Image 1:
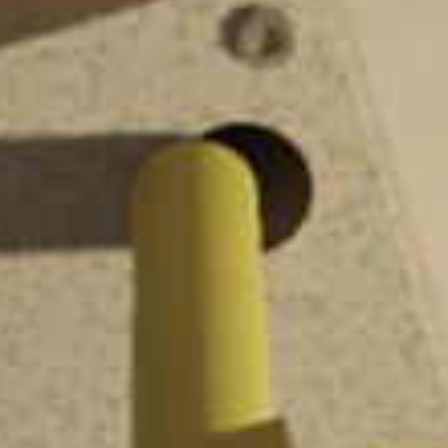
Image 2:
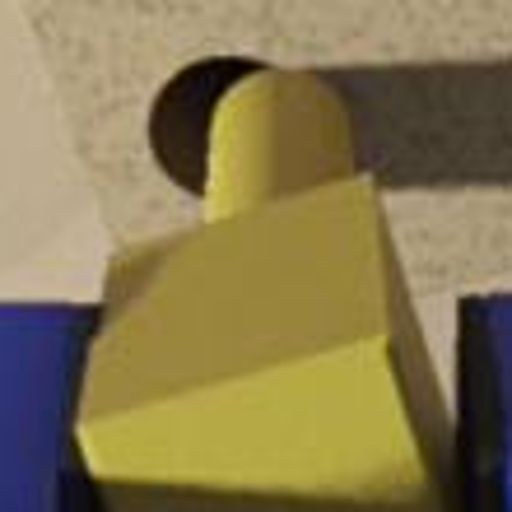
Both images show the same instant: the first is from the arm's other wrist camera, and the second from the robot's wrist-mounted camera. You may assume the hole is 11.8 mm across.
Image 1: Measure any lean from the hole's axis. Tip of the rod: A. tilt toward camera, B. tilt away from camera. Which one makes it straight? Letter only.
B

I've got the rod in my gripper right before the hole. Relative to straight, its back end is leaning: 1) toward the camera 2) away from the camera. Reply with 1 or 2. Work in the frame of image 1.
2

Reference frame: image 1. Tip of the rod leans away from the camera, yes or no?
No

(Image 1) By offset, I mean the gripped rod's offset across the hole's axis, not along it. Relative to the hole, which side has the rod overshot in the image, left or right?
Left

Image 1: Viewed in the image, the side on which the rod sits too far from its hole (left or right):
Left

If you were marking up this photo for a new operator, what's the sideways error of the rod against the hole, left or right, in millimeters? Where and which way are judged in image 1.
Left, 3.8 mm
